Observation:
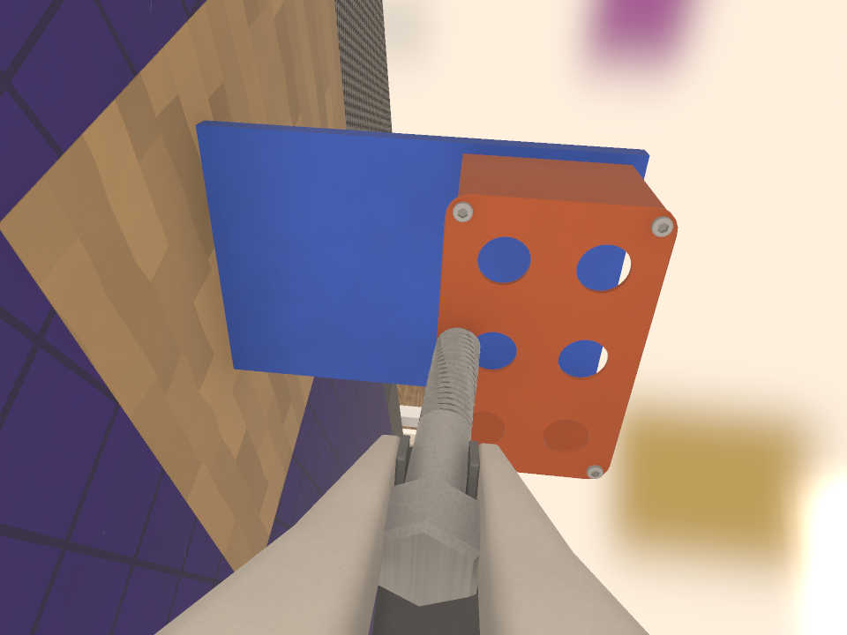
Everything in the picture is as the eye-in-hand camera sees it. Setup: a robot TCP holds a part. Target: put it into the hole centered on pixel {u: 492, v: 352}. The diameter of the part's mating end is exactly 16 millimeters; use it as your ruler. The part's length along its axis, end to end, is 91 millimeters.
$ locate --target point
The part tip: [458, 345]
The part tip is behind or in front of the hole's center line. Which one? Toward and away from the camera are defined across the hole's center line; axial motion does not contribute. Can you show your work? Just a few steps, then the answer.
Tip at [458, 345], hole at [492, 352]
Gap along the axis ≈ 1.5 mm
Pushed straight in, it lands at [458, 343]
Its miss has a component of 8.3 px toward the viewer
Scale that way ≈ 2.34 px/mm
Offset = 8.3 / 2.34 = 3.5 mm
=> In front
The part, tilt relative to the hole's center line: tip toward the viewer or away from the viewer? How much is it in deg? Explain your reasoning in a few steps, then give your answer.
Tip at [458, 345]
50 mm back along its center line: [442, 442]
If it were straight, that would be at [450, 444]
The difference has a component of 1.6 px toward the viewer
At about 2.69 px/mm, that's 1.6 / 2.69 = 0.6 mm
Its rear end leans asin(0.6 / 50) = 1° that way, so its tip points away from the viewer
=> 1° away
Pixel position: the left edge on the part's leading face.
[437, 344]
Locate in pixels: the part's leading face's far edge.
[457, 362]
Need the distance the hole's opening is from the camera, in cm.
20.7 cm
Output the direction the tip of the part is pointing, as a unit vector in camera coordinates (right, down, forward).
[0.14, -0.50, 0.86]
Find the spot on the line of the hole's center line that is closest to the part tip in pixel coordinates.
[492, 355]
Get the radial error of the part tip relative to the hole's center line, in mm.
12.7
